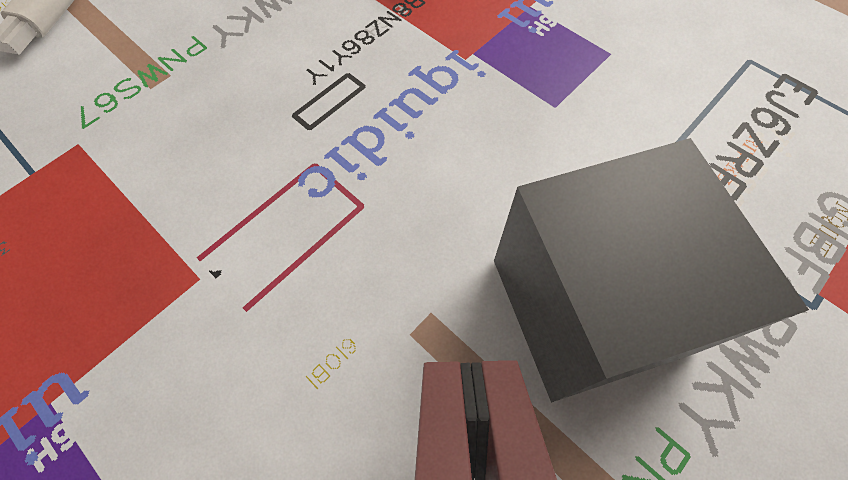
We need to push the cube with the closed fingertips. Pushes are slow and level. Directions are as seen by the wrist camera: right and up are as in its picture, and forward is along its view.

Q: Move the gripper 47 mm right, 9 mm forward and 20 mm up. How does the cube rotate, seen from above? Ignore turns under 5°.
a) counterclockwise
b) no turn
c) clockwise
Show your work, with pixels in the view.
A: The push goes from (469, 393) to (636, 309).
In the view, it goes mostly right.
The center of mass is at (615, 279). Projected to the push's height, it's at (631, 265).
The push's line passes below the center of mass.
Pushing right, below the center of mass, turns it counterclockwise.
Answer: a
